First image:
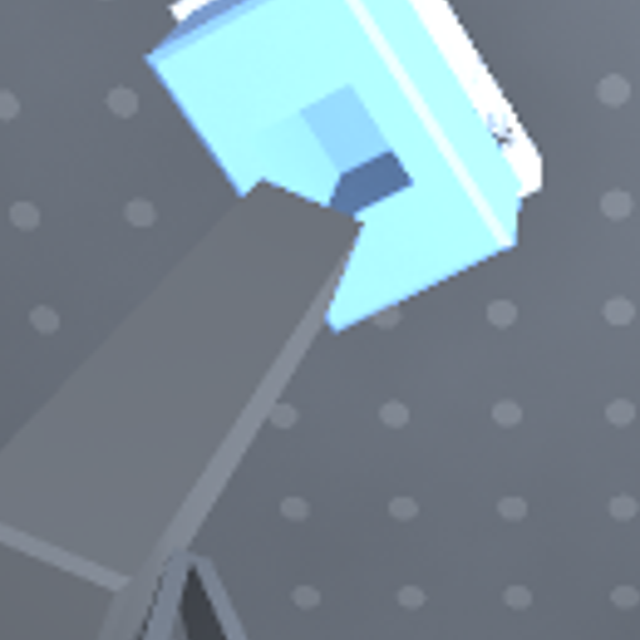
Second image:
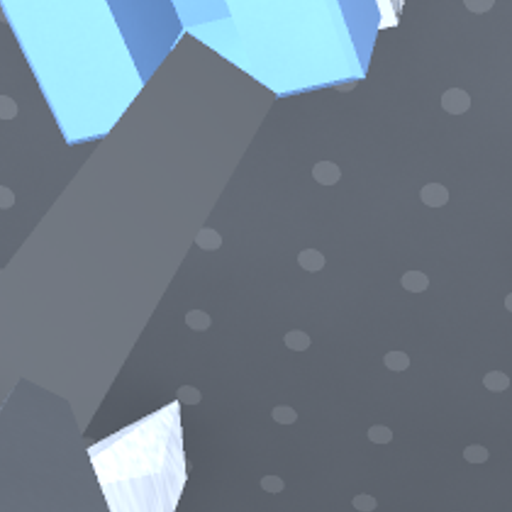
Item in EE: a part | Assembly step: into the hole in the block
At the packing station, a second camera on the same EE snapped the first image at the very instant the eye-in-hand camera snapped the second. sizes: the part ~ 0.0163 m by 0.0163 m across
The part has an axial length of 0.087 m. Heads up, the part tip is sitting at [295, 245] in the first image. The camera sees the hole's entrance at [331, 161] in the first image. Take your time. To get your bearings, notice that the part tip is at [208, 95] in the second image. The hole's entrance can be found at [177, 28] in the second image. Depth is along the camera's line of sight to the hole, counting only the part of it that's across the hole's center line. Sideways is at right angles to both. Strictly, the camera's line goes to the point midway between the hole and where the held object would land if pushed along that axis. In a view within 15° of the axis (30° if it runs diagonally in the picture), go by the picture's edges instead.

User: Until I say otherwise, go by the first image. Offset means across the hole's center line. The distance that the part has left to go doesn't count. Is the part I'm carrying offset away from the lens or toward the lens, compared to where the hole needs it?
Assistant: It's offset away from the lens.

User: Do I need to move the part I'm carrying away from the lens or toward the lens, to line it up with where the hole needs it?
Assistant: I need to move it toward the lens.

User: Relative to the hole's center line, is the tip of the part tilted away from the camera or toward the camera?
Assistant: Away

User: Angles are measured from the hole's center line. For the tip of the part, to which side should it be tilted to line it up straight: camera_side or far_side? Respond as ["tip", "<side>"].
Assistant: ["tip", "camera_side"]

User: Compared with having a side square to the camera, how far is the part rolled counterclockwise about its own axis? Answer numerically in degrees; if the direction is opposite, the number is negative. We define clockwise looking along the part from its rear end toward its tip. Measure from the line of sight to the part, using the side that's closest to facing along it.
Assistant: 14
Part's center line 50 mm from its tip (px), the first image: [171, 410]
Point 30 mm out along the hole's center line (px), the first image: [288, 251]
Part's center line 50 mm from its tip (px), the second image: [63, 311]
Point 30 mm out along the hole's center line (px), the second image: [120, 123]
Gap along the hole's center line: 11.8 mm
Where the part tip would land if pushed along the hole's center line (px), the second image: [225, 59]
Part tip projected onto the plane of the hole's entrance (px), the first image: [312, 211]
